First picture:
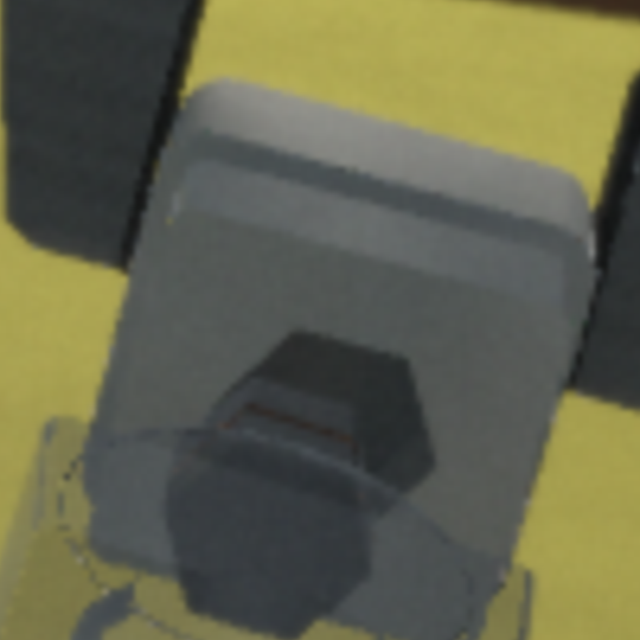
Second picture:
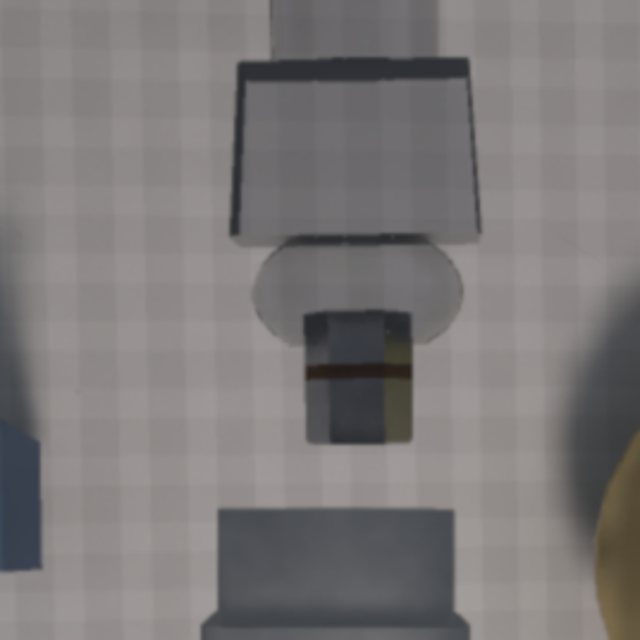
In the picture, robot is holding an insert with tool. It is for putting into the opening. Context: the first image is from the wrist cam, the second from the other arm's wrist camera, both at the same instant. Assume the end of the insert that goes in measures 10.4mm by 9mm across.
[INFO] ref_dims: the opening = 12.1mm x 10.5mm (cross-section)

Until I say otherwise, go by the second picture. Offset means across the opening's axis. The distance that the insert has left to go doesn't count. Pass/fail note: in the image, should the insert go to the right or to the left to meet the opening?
To the left
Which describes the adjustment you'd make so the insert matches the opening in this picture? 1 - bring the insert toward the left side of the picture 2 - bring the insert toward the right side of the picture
1
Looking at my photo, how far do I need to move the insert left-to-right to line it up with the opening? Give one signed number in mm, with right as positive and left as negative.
-2 mm
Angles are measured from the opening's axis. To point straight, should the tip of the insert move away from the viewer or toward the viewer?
toward
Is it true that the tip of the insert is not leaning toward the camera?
Yes
